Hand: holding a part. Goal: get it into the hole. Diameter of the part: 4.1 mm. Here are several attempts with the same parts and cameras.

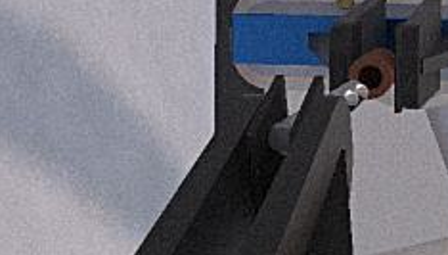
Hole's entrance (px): (369, 77)
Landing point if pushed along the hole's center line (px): (365, 82)

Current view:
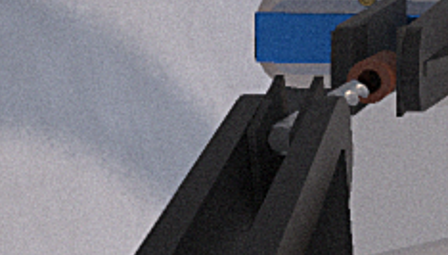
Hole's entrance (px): (368, 82)
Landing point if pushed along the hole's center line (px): (368, 82)

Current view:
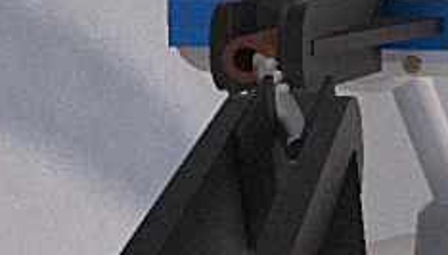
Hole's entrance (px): (245, 59)
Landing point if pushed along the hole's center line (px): (269, 59)

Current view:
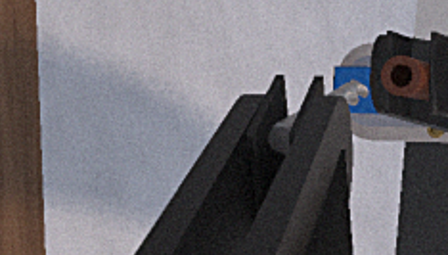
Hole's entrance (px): (400, 75)
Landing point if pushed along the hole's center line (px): (399, 95)
